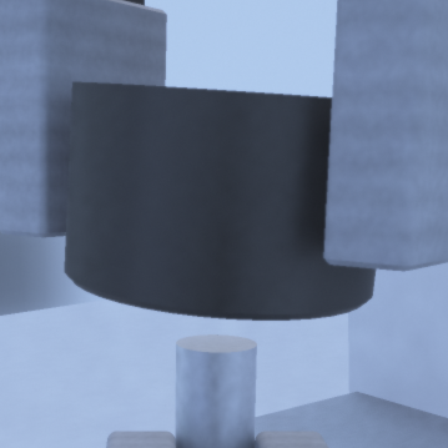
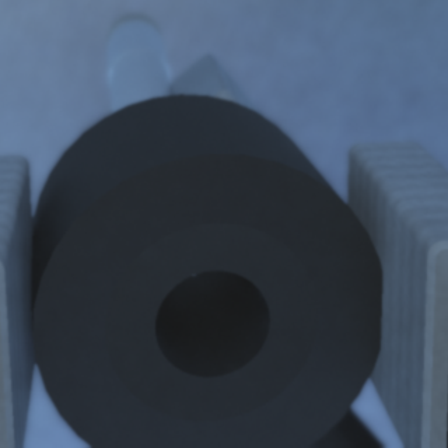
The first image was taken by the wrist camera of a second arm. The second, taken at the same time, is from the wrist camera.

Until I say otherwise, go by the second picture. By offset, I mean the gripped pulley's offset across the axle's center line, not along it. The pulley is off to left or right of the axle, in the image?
Right
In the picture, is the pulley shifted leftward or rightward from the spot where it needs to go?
It's shifted rightward.
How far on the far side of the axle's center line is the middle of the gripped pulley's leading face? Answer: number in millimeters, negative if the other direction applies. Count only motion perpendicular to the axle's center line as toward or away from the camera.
4.3
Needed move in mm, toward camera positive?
4.3 mm
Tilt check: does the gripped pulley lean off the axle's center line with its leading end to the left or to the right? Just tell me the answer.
Left
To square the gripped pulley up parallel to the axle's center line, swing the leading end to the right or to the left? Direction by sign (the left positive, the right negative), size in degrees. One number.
-5
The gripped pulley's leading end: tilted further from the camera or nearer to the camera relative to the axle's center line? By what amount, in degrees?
Nearer, 1°
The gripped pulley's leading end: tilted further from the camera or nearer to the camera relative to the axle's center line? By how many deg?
Nearer, 1°
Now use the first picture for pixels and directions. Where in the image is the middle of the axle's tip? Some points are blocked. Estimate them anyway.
(216, 343)
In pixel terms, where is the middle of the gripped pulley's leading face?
(216, 283)
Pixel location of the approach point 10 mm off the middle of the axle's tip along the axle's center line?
(217, 256)
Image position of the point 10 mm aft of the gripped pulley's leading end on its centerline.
(224, 190)
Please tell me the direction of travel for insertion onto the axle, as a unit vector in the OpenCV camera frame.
[0.00, 0.98, 0.18]
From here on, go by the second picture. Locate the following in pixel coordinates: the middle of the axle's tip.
(152, 176)
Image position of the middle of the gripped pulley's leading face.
(179, 234)
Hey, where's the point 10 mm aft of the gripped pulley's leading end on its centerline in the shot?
(194, 275)
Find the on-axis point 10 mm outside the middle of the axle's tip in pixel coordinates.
(156, 209)
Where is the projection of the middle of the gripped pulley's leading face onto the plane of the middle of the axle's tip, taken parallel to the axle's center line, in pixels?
(174, 207)
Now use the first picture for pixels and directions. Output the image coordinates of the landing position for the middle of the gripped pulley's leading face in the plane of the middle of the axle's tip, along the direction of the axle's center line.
(215, 352)
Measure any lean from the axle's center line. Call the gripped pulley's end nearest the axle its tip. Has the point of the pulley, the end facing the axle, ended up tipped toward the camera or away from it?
Away from it
